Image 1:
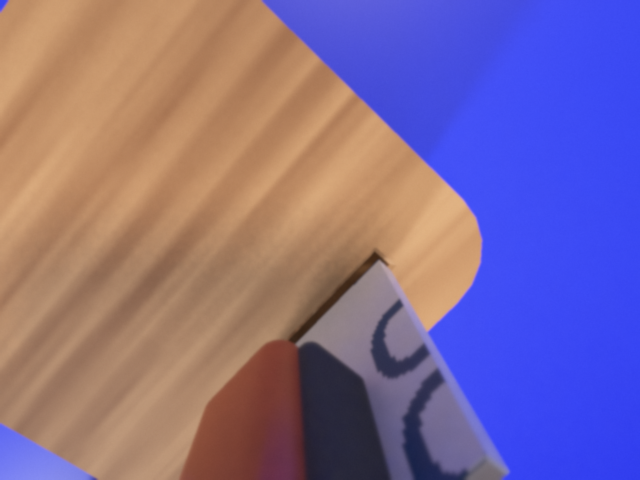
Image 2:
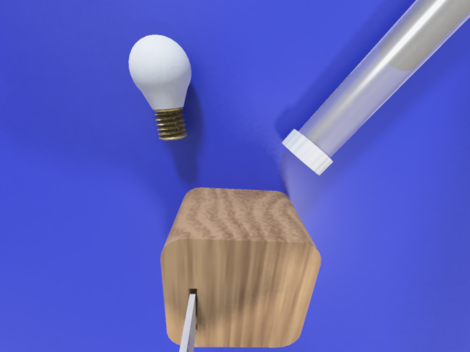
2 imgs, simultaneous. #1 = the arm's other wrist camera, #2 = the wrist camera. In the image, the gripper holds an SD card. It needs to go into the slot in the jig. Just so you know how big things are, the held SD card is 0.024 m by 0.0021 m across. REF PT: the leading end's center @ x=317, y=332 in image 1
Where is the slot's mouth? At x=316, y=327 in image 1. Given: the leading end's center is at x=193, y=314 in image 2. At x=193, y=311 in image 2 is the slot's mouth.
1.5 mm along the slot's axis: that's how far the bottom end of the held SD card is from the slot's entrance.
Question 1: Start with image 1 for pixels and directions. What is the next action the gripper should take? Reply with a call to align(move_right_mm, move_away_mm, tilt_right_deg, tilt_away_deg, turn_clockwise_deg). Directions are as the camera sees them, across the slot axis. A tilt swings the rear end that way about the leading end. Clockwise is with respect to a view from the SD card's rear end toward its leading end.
align(0.0, 0.1, 0, 0, 0)
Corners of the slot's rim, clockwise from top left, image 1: x=375, y=252, x=390, y=265, x=261, y=396, x=246, y=385
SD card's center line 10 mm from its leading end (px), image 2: x=188, y=341
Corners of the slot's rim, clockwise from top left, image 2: x=189, y=289, x=196, y=289, x=196, y=330, x=190, y=330
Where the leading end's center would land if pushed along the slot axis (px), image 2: x=193, y=311
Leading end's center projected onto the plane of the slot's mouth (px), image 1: x=316, y=326
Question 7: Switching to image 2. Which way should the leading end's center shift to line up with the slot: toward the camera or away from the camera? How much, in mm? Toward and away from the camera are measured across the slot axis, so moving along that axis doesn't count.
Toward, 0.1 mm
